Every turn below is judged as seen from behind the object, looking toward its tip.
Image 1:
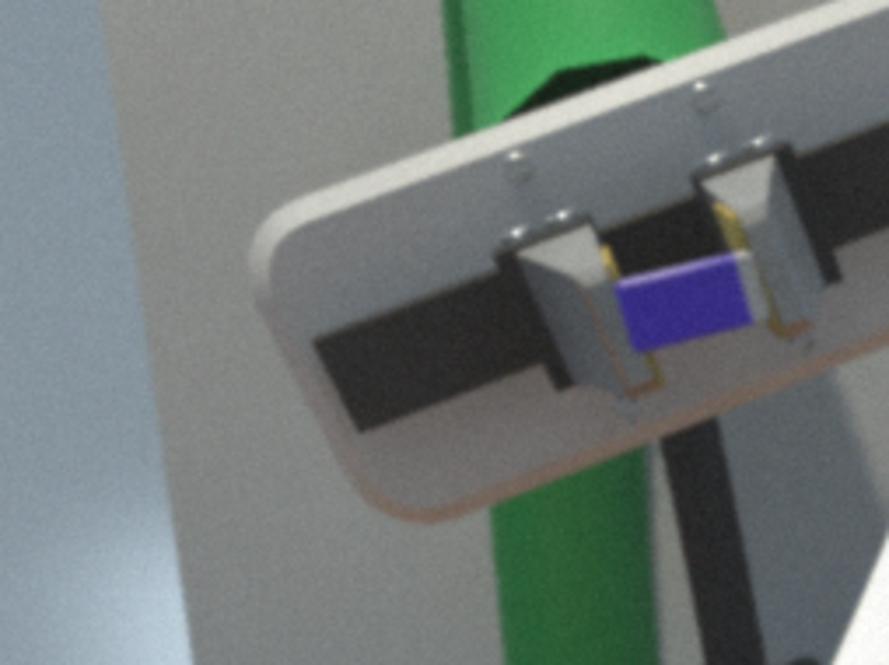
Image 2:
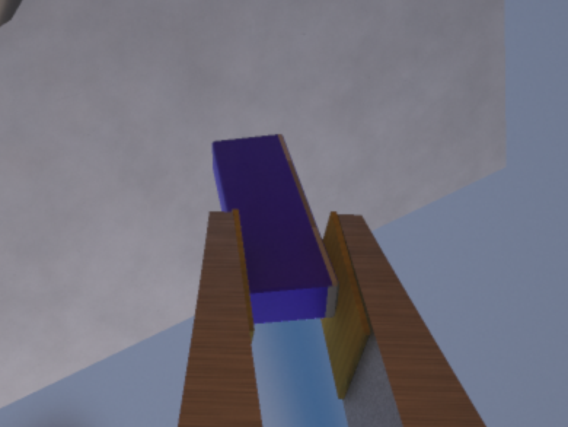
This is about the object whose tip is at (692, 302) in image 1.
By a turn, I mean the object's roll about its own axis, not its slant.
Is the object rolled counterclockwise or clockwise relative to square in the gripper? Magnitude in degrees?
counterclockwise, 7 degrees
